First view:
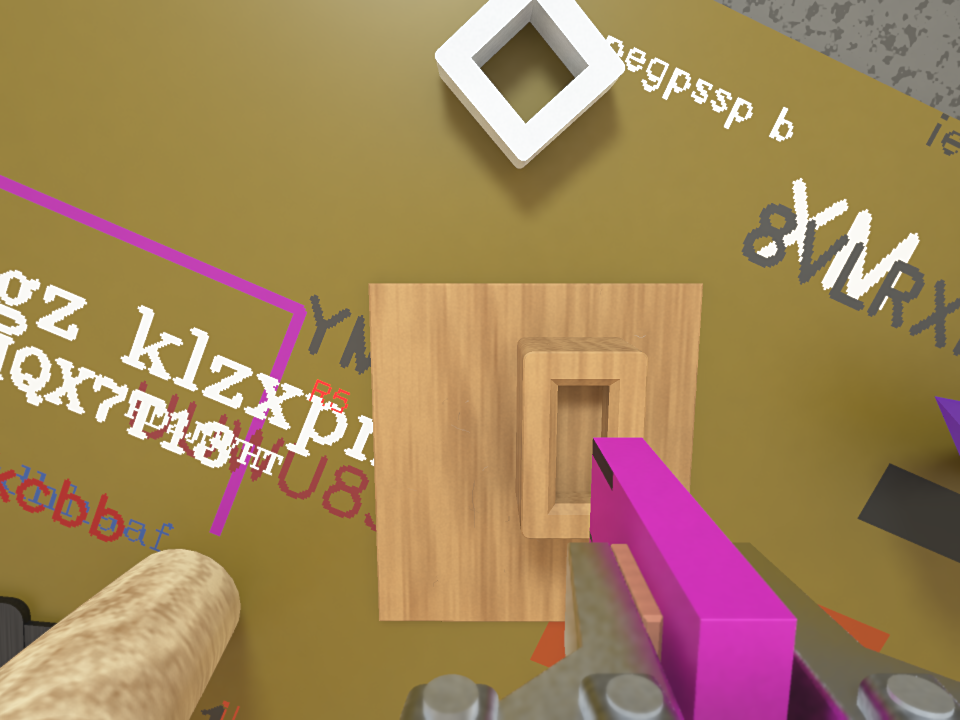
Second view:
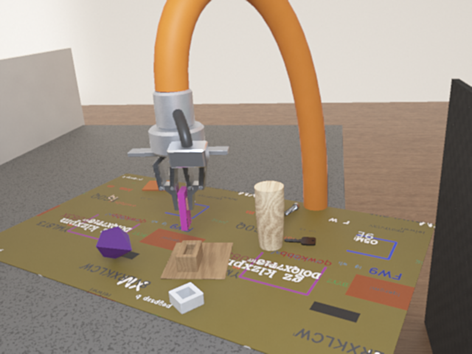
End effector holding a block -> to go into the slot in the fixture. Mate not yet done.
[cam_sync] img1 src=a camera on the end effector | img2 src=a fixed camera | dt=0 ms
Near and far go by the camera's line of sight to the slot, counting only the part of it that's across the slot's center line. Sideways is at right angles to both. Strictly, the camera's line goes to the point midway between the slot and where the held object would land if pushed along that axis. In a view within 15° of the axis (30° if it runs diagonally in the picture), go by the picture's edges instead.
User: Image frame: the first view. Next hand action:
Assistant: It's lined up and straight, so slide it straight in.
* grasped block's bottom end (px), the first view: [614, 506]
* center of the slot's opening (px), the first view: [583, 448]
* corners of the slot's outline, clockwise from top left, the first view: [558, 387], [611, 387], [606, 507], [556, 507]
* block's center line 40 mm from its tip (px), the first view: [687, 647]
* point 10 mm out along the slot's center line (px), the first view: [590, 462]
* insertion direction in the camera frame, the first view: [0.00, -0.18, 0.98]
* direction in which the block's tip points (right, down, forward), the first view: [0.00, -0.18, 0.98]
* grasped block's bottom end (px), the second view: [186, 226]
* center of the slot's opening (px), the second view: [189, 248]
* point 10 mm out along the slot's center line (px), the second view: [188, 242]
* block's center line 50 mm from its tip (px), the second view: [183, 192]
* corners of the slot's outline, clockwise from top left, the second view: [187, 243], [195, 243], [191, 253], [182, 253]
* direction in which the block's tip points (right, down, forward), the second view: [0.05, 0.93, 0.35]
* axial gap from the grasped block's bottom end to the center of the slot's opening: 35.1 mm
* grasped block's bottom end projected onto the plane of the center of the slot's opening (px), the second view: [189, 248]
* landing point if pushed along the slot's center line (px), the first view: [583, 445]

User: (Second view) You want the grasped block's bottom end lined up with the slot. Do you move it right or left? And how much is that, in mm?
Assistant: right, 0.2 mm

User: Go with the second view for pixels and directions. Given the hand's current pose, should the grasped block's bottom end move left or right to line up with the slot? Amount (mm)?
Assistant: right, 0.2 mm
